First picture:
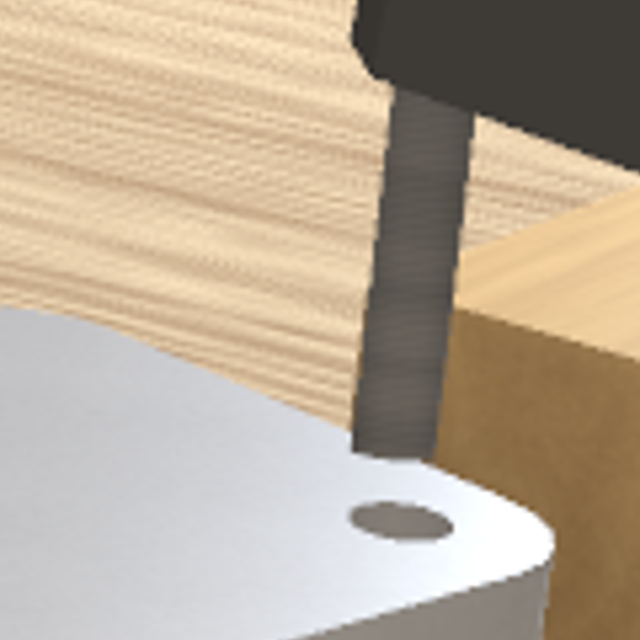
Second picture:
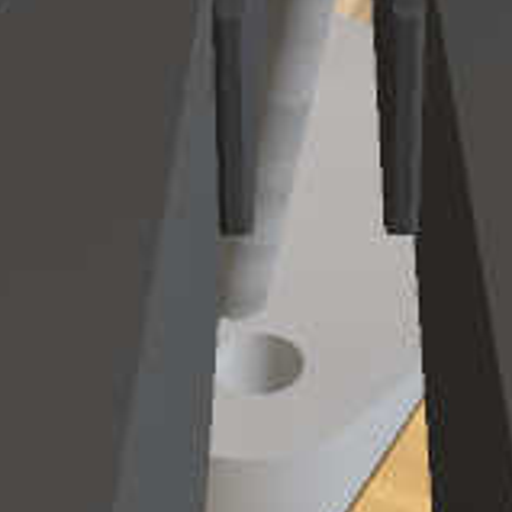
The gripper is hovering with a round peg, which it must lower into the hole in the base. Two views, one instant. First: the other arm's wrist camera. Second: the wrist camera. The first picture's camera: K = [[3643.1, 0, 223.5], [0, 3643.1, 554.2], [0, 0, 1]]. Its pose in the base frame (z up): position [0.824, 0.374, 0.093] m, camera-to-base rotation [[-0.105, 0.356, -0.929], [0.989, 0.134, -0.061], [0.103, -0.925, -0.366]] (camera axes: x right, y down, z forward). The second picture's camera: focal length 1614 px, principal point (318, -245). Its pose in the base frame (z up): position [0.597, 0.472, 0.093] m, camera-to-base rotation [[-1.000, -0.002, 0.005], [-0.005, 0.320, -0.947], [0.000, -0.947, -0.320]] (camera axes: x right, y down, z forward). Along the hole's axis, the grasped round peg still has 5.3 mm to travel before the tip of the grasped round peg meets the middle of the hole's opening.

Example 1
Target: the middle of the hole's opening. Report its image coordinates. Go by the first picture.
(401, 521)
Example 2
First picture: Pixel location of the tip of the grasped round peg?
(392, 454)
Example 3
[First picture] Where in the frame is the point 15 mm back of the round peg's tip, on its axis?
(420, 221)
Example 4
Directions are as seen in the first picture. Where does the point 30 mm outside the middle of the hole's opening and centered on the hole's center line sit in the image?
(459, 72)
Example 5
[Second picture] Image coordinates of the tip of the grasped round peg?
(230, 296)
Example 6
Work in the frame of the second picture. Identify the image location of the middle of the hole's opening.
(258, 363)
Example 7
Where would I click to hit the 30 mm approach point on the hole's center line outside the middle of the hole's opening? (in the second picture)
(253, 10)
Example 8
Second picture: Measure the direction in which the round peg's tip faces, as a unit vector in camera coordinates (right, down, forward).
[-0.20, 0.93, 0.30]
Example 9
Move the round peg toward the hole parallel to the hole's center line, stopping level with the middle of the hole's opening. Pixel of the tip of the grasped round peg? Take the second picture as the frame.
(231, 353)
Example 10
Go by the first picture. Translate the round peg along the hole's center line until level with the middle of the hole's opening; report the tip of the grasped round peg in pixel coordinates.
(382, 530)
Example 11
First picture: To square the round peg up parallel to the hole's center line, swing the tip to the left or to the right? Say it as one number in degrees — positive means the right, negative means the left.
-0.5
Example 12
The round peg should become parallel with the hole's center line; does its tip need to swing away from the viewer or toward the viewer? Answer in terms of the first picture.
away
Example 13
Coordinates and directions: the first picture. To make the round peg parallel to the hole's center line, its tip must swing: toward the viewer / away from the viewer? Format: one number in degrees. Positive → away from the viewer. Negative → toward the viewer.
11.6
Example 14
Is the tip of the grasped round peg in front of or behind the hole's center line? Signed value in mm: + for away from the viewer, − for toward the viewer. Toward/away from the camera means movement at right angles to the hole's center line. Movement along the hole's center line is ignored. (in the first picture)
-2.1
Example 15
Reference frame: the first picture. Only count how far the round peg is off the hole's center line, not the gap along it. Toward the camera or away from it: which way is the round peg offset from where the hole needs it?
Toward
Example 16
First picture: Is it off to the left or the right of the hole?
left
